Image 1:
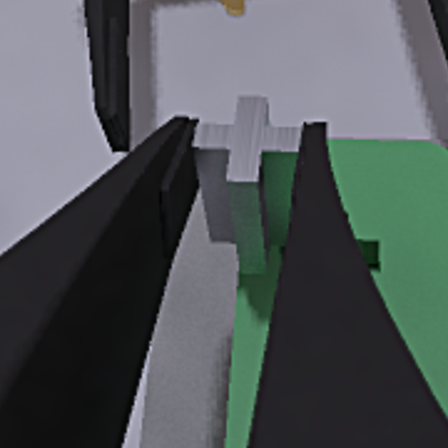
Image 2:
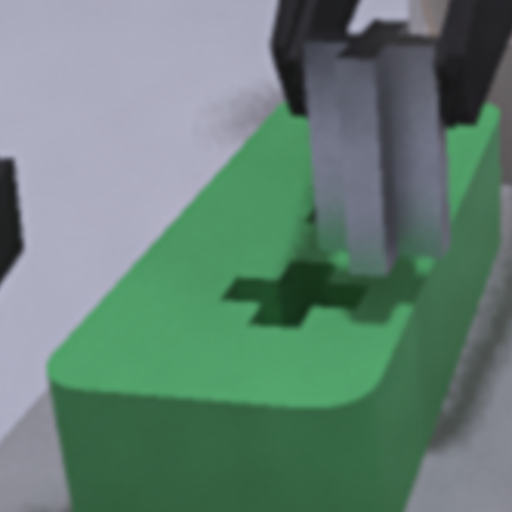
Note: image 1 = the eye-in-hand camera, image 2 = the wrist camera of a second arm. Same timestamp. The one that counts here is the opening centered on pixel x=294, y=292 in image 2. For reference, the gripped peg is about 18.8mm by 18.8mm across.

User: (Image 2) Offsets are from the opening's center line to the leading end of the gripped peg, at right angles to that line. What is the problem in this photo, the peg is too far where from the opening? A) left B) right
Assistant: B
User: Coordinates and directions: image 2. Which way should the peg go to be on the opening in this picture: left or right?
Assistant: left
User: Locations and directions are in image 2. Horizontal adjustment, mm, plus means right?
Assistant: -14.0 mm
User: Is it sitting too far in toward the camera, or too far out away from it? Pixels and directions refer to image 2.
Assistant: Too far in toward the camera
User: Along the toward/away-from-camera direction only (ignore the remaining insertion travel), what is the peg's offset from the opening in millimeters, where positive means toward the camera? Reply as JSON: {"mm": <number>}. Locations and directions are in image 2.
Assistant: {"mm": 3.9}
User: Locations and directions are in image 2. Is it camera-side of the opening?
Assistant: Yes.
